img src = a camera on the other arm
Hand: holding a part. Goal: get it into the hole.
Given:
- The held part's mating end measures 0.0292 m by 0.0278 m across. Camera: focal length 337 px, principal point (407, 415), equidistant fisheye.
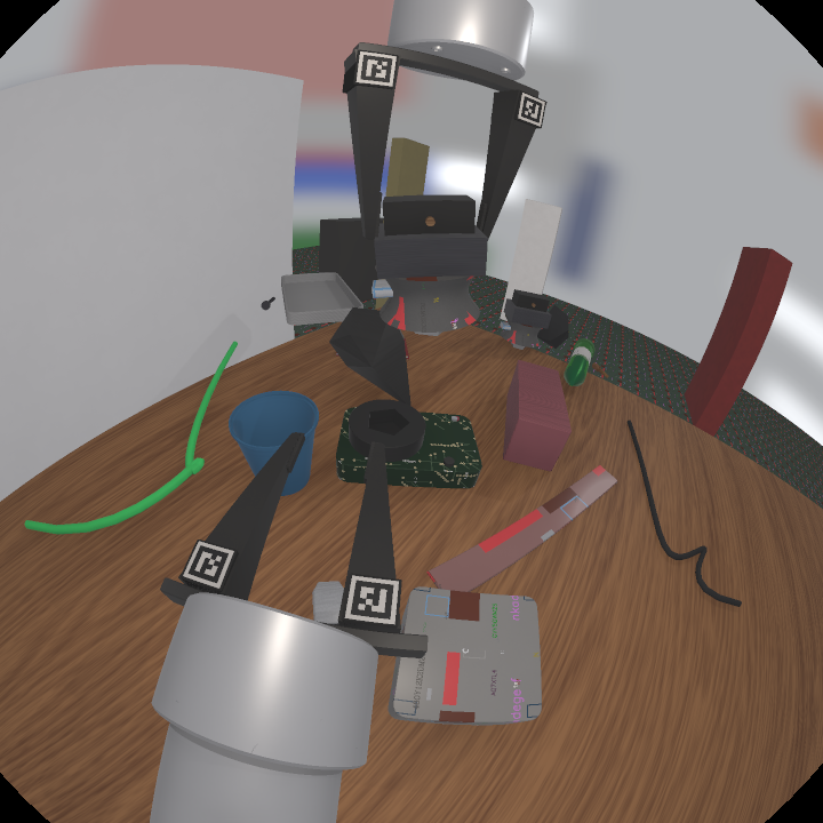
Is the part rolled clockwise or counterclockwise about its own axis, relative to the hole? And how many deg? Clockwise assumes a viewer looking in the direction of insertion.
0 deg
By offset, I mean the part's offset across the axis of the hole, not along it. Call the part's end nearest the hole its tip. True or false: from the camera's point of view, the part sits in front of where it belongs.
False
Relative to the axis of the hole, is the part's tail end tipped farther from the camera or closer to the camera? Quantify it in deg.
closer, 8 deg
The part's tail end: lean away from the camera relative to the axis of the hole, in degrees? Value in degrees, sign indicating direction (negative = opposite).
-8
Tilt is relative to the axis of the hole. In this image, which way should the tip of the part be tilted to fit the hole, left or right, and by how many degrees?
Left, 9 degrees
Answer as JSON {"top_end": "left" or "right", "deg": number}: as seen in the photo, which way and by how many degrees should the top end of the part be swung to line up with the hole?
{"top_end": "right", "deg": 9}
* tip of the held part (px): (430, 327)
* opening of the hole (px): (387, 421)
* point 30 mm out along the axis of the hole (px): (390, 383)
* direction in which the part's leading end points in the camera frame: [0.05, 0.72, 0.70]
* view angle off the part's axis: 61 deg
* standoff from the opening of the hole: 68.6 mm
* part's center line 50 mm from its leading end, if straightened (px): (442, 245)
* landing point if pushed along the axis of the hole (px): (415, 418)
